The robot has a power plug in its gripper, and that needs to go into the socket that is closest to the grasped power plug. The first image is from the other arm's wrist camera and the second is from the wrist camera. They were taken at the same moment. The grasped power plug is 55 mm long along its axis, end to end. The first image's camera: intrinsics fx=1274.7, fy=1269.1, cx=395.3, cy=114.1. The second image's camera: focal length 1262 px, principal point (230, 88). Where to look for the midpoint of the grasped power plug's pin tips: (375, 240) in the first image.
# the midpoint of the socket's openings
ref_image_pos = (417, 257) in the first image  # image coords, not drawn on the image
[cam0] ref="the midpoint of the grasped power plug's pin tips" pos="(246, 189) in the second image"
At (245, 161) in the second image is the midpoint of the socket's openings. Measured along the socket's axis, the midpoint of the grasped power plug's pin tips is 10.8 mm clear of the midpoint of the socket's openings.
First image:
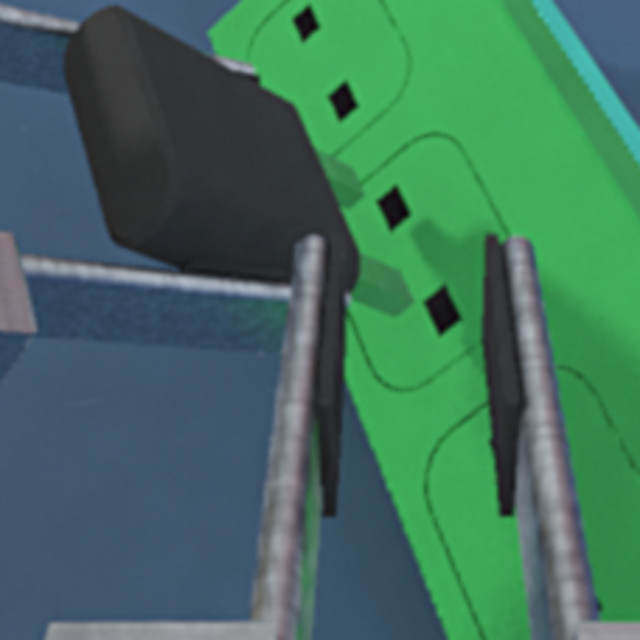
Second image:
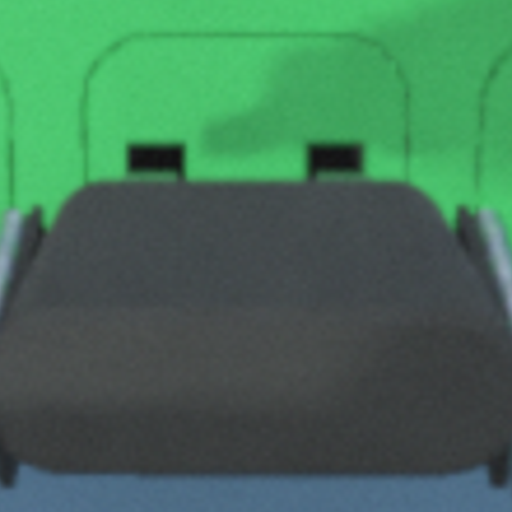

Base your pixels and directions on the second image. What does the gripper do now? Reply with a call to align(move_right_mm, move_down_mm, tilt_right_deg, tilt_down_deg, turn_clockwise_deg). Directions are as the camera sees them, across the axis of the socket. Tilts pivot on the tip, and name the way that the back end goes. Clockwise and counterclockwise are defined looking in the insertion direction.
align(0.0, -0.5, 0, 0, 0)
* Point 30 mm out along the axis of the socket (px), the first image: (298, 201)
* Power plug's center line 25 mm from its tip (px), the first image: (270, 190)
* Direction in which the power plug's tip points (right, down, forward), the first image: [0.59, 0.36, 0.72]
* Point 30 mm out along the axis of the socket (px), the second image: (249, 237)
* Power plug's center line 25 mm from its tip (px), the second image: (250, 260)
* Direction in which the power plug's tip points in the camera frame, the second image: [0.00, -0.19, 0.98]
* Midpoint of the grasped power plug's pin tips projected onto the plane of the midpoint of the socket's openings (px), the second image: (245, 165)
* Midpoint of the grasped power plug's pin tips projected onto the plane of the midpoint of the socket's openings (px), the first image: (415, 259)
